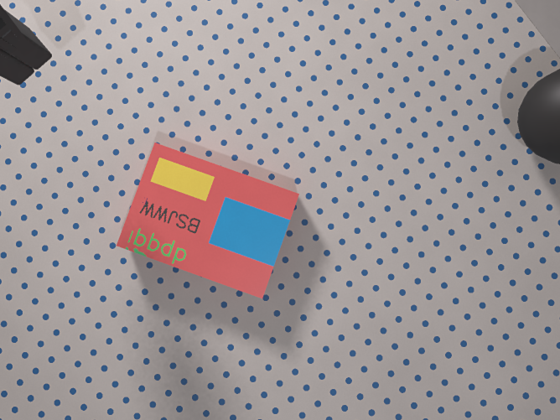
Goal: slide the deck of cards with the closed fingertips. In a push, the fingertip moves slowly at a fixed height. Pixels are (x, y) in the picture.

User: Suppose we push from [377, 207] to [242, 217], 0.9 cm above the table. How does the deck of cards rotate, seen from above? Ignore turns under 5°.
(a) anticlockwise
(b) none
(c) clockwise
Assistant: b
